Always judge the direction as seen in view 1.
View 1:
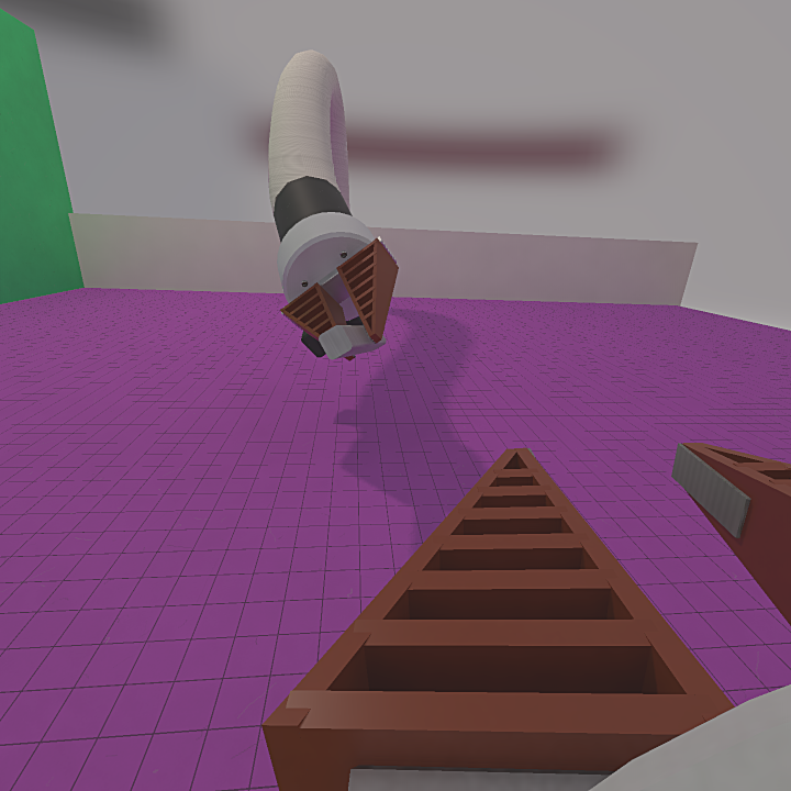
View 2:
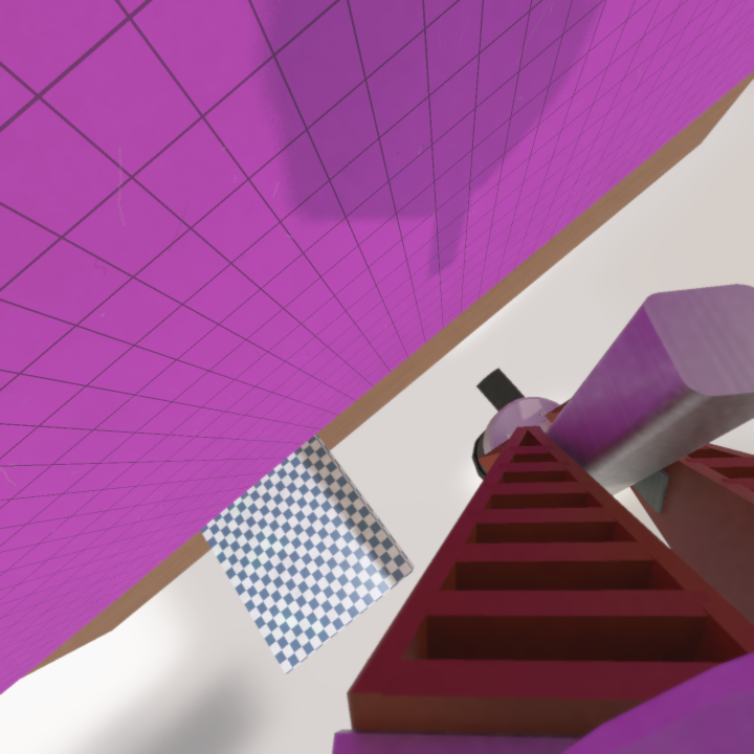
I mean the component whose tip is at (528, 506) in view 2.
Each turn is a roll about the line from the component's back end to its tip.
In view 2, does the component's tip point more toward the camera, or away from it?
Away
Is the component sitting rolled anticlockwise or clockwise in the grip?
Clockwise
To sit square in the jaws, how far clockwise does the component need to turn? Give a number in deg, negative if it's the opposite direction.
-4
